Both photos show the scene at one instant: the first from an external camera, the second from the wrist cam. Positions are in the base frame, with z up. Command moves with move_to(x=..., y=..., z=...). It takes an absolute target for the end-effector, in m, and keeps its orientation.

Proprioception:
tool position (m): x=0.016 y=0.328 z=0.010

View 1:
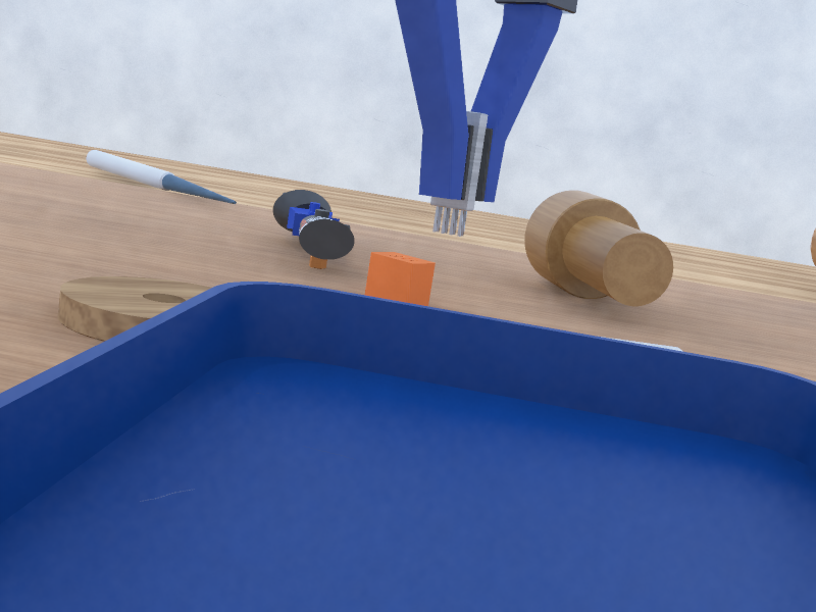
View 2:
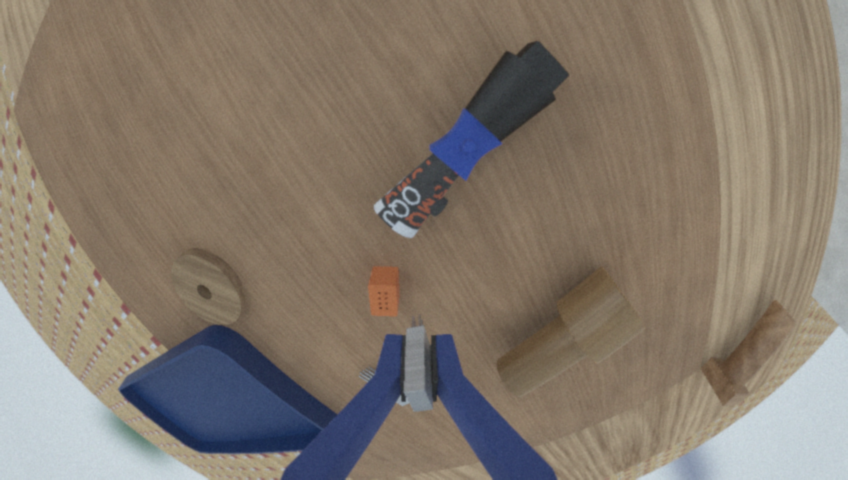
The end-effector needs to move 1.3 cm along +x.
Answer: move_to(x=0.029, y=0.328, z=0.010)
